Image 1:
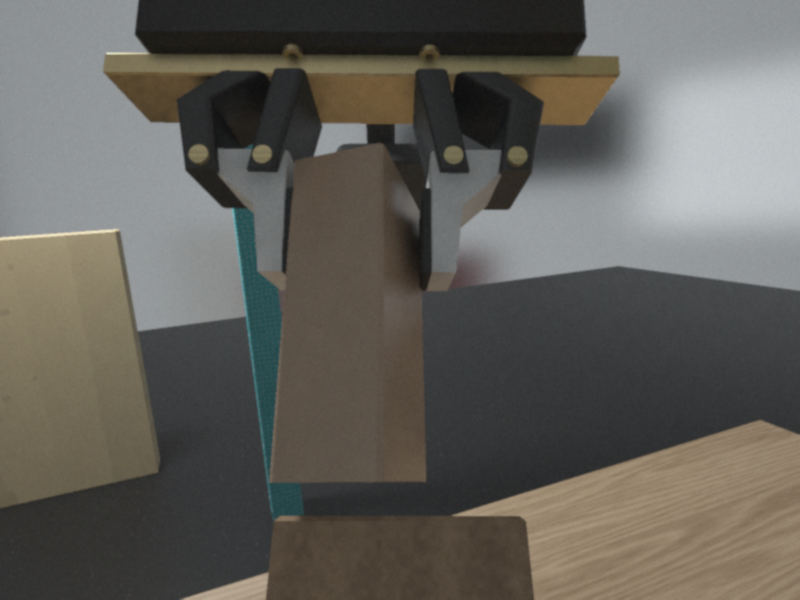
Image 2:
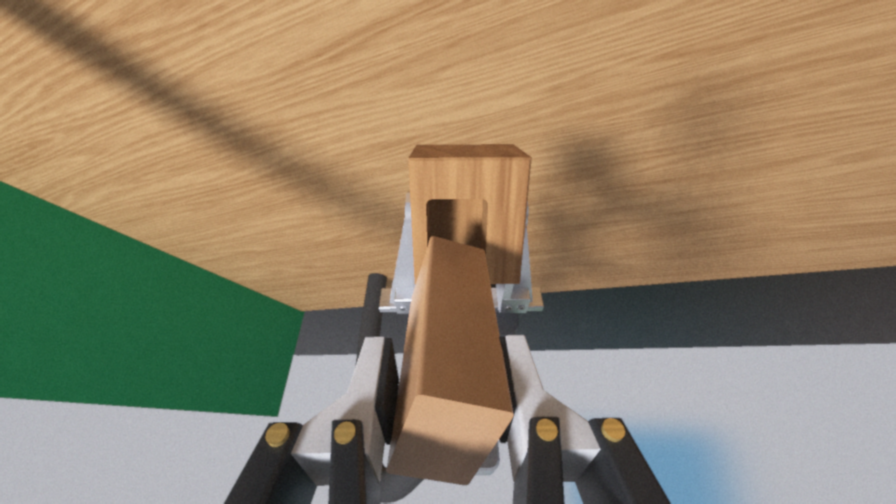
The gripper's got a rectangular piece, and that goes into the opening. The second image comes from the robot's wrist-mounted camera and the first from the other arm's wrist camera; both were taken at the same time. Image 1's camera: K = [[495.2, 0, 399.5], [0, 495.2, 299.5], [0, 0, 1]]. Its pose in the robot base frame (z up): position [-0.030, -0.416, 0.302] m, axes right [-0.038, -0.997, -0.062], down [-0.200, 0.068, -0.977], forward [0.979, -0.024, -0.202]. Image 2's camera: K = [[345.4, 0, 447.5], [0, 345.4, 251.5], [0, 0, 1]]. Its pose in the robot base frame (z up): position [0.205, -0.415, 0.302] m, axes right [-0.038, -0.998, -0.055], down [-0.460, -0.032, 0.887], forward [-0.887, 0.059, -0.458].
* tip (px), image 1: (356, 482)
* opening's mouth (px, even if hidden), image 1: (378, 521)
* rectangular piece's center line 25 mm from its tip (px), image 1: (358, 368)
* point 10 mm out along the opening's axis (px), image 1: (379, 476)
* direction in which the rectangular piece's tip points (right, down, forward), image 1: [0.01, 0.94, -0.35]
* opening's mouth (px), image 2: (456, 239)
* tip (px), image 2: (446, 275)
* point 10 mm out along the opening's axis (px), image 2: (457, 249)
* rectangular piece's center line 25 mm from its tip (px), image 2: (446, 314)
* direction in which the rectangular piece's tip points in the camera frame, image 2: [0.00, -0.51, 0.86]
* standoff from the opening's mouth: 7 mm
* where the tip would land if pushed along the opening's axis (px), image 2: (446, 268)
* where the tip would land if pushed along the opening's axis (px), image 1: (354, 517)
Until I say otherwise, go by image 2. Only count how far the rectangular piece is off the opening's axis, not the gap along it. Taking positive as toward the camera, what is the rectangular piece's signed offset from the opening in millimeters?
-14 mm
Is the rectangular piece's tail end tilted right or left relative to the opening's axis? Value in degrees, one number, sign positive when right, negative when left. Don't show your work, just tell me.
-1
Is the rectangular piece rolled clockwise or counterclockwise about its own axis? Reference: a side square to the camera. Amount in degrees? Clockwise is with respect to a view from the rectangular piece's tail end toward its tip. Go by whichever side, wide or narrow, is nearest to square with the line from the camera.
16° clockwise
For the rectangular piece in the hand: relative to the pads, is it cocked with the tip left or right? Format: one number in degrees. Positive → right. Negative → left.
1
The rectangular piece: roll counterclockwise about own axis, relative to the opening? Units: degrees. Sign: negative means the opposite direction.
-17
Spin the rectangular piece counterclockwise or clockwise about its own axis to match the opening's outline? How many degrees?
17° counterclockwise
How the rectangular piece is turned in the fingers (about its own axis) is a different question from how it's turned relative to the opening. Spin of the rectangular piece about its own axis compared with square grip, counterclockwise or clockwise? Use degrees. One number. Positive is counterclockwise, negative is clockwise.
-17
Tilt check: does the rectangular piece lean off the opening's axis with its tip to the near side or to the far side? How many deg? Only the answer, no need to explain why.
6° to the near side
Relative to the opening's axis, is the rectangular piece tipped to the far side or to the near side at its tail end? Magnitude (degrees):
6° to the far side
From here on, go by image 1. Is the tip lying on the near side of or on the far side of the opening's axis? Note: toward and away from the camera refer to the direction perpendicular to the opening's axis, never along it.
near side
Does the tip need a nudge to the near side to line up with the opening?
no
